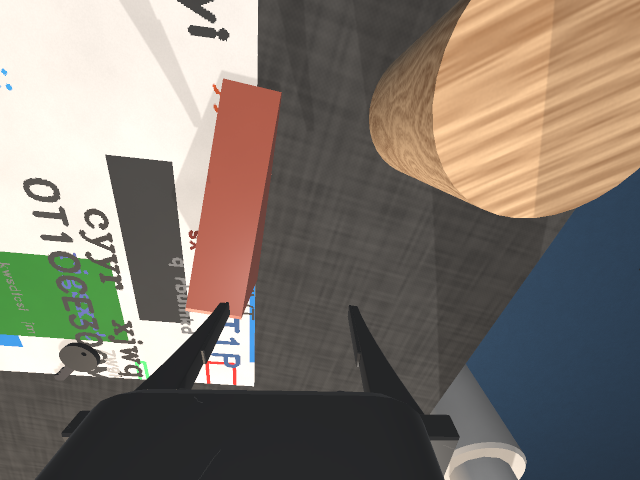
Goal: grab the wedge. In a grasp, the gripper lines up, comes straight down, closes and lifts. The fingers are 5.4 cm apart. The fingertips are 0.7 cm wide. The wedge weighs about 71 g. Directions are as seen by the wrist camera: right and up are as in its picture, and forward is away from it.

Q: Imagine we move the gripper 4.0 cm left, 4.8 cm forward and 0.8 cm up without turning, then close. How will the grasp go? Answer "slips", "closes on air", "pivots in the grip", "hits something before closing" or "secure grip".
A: secure grip

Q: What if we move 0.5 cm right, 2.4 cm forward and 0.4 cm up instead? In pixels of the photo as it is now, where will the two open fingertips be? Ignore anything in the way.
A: (253, 288) and (351, 291)

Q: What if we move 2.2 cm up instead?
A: (229, 258) and (348, 261)

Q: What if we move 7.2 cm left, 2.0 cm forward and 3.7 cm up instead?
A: (107, 229) and (209, 232)

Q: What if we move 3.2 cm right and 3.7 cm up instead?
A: (300, 226) and (417, 230)

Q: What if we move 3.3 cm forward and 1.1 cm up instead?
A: (249, 274) and (341, 277)

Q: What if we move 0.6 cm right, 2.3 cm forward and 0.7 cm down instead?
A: (255, 309) and (354, 311)

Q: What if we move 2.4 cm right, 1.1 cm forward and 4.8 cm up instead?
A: (285, 205) and (393, 209)
